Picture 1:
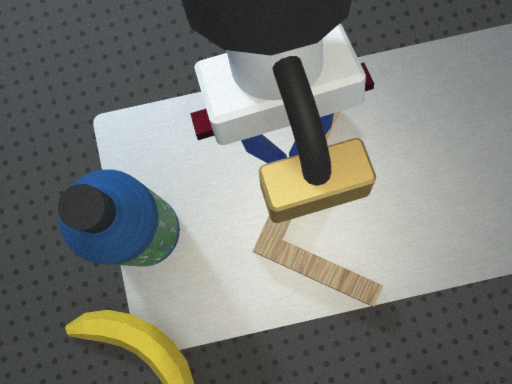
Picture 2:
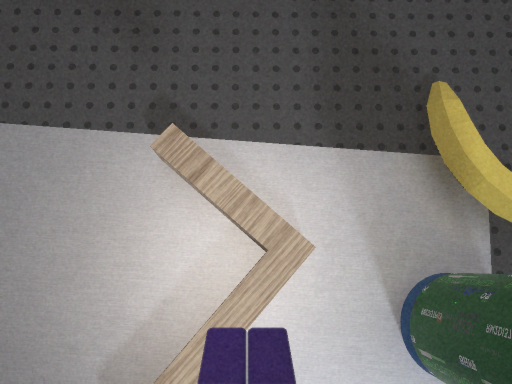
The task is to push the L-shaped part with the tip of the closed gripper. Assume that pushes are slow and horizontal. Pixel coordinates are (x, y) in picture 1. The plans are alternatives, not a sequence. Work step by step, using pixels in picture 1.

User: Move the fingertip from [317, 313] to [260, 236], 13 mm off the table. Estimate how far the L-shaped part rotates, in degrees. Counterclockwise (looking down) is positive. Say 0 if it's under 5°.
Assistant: Center of mass: [308, 213]
Looking along the push, its line passes 47 mm left of the center of mass.
Pushing on the left turns it clockwise.
Answer: -11

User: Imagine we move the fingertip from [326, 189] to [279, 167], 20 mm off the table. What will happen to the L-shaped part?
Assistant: Center of mass: [308, 213]
Looking along the push, its line passes 26 mm right of the center of mass.
Pushing on the right turns it counterclockwise.
Answer: It slides, and turns counterclockwise by about 20° (seen from above).

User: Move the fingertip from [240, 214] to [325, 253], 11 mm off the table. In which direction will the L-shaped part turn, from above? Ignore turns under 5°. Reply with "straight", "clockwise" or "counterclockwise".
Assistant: Center of mass: [308, 213]
Looking along the push, its line passes 26 mm right of the center of mass.
Pushing on the right turns it counterclockwise.
Answer: counterclockwise

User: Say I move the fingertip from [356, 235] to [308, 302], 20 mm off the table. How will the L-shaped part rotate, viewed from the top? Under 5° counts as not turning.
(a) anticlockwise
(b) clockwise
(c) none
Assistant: Center of mass: [308, 213]
Looking along the push, its line passes 45 mm left of the center of mass.
Pushing on the left turns it clockwise.
Answer: b

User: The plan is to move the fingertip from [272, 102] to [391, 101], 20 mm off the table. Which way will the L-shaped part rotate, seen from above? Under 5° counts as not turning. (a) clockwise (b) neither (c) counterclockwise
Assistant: Center of mass: [308, 213]
Looking along the push, its line passes 101 mm left of the center of mass.
Pushing on the left turns it clockwise.
Answer: a
